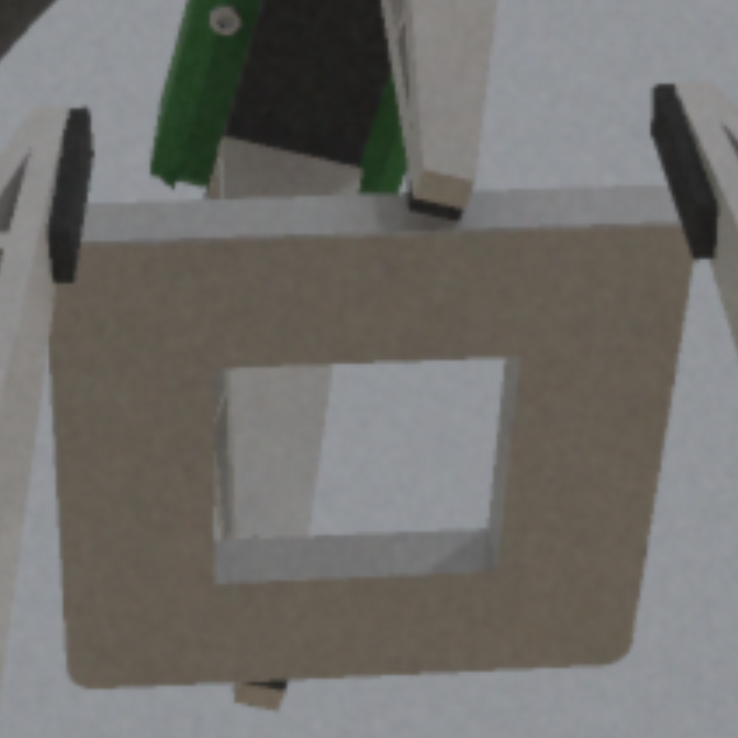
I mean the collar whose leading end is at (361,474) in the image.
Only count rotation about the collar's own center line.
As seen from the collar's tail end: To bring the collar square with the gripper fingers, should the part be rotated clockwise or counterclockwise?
counterclockwise
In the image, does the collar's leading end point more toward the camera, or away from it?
toward
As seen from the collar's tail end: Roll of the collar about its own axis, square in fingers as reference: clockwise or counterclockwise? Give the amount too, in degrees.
13.2° clockwise
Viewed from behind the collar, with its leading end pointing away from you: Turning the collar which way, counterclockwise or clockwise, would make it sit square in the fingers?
counterclockwise
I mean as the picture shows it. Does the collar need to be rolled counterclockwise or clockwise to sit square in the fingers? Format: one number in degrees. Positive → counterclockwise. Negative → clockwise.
-13.2
